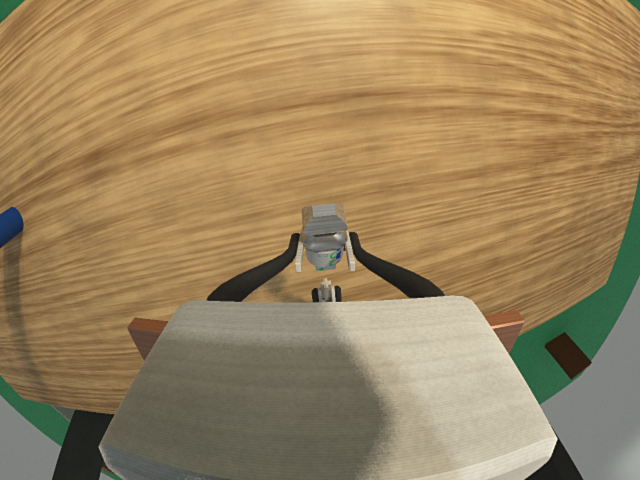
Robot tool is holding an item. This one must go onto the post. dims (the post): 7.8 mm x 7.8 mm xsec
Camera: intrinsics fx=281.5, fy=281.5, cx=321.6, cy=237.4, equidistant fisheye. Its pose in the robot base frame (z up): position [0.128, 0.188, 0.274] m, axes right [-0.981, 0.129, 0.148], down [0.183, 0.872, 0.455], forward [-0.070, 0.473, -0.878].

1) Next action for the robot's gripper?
It's lined up and straight, so slide it straight on.
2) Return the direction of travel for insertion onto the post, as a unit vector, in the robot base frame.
[0.00, 0.83, -0.55]
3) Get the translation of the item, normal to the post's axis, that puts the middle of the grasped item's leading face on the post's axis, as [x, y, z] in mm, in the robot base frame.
[0.1, 0.0, 0.0]
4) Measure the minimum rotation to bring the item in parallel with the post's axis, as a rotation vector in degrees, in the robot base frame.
[0, 0, 0]
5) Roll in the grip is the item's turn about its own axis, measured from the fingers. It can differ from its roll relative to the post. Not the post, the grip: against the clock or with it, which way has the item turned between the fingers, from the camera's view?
against
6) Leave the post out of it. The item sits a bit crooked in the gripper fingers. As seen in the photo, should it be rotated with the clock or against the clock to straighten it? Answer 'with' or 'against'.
with
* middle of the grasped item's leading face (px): (324, 261)
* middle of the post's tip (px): (325, 282)
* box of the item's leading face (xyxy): [313, 251, 336, 271]
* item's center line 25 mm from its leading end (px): (324, 241)
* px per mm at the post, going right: 1.4
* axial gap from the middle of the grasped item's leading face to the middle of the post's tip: 38.3 mm
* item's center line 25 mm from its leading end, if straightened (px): (324, 241)
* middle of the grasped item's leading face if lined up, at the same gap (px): (324, 261)
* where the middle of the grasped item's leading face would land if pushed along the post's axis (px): (325, 282)
